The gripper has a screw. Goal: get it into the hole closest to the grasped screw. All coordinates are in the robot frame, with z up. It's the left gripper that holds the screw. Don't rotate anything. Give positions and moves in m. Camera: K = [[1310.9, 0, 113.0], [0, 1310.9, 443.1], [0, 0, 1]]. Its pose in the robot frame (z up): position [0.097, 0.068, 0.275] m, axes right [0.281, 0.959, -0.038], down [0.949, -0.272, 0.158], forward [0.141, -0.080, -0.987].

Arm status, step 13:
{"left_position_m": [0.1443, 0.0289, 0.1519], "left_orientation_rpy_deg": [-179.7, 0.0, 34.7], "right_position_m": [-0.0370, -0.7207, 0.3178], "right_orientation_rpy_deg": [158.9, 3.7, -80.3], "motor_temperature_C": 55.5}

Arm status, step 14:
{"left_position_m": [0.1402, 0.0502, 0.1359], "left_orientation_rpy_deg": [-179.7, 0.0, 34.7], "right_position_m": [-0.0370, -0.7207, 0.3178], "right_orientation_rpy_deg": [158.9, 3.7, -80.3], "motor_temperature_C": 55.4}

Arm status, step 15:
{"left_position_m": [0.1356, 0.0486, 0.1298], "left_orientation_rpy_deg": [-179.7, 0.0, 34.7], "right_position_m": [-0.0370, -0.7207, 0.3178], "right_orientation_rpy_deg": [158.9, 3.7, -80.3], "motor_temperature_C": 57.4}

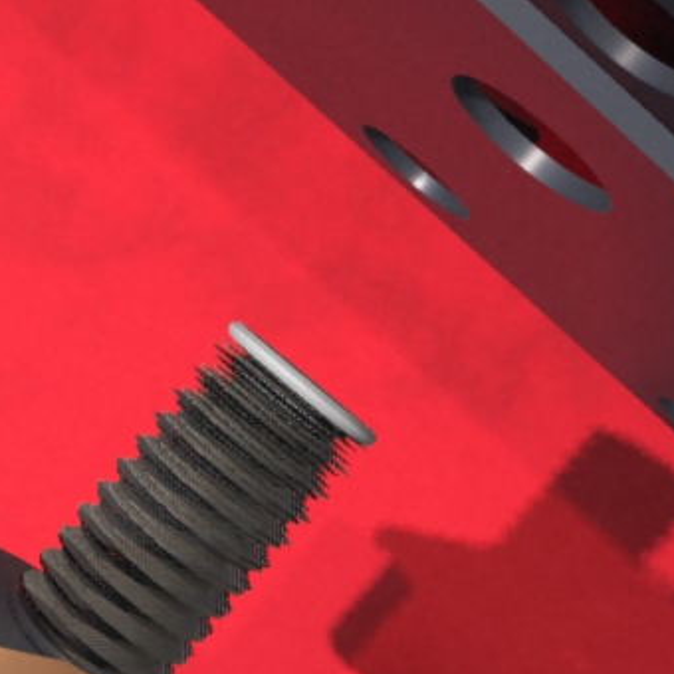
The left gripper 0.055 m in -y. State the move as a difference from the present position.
[0.0000, -0.0550, 0.0000]

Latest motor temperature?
57.4 C

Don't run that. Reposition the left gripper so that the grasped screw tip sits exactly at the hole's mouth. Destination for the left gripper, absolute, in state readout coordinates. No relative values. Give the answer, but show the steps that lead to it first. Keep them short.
Now at [0.1356, 0.0486, 0.1298]
Move by [-0.0163, 0.0283, -0.0044]
x: 0.1356 - 0.0163 = 0.1193
y: 0.0486 + 0.0283 = 0.0769
z: 0.1298 - 0.0044 = 0.1254
Answer: [0.1193, 0.0769, 0.1254]
